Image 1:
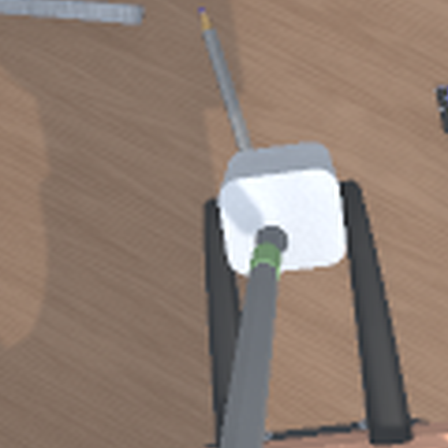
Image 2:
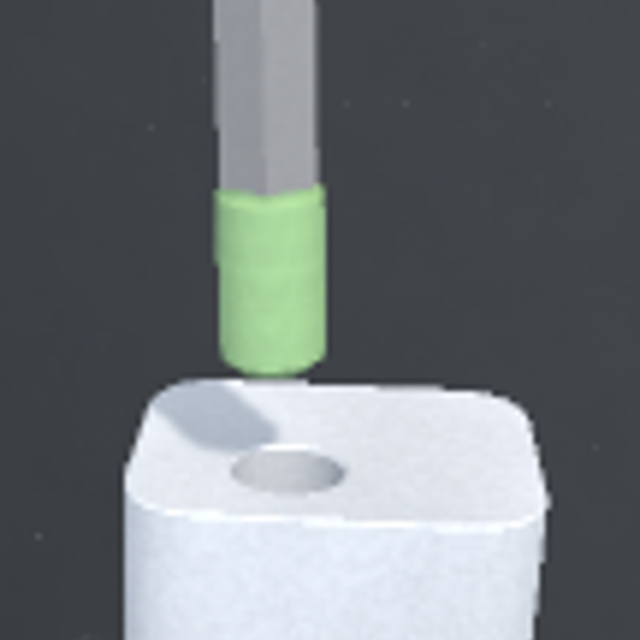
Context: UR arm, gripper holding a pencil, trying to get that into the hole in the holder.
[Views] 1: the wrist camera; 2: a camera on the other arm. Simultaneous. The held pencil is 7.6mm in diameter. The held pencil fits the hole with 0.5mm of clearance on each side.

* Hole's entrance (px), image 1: (271, 241)
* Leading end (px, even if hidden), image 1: (266, 255)
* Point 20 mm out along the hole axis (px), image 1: (270, 261)
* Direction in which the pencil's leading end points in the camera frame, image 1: [0.11, -0.48, 0.87]
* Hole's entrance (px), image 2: (287, 468)
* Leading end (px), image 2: (273, 362)
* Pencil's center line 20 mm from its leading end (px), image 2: (267, 98)
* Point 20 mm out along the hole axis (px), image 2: (295, 214)
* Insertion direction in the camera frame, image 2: [-0.02, 0.94, 0.34]
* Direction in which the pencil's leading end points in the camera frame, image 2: [0.03, 0.91, 0.42]
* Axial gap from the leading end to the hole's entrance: 9.0 mm
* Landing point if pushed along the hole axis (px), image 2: (270, 474)
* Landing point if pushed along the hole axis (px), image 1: (267, 246)

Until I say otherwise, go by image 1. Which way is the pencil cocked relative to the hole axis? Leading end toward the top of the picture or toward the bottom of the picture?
Up

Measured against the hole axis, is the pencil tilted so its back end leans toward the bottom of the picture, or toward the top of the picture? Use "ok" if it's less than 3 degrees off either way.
Down

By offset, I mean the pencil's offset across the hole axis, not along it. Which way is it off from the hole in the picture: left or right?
Left

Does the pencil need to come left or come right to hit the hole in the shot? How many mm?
Right, 1.0 mm
